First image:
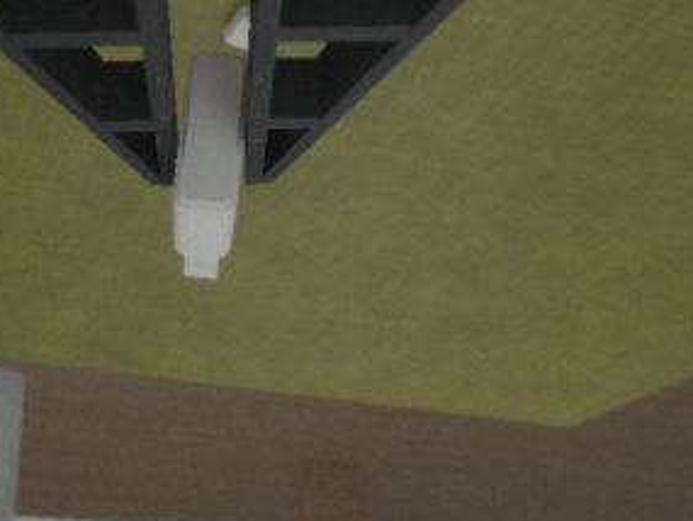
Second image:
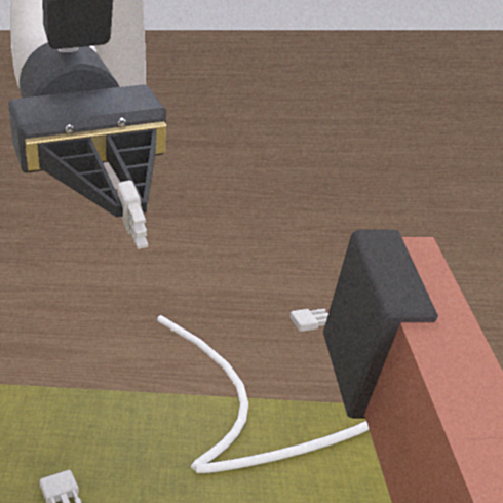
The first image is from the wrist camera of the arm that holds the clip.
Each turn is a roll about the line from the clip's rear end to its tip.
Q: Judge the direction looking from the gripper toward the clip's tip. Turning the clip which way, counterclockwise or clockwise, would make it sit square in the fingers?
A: Counterclockwise
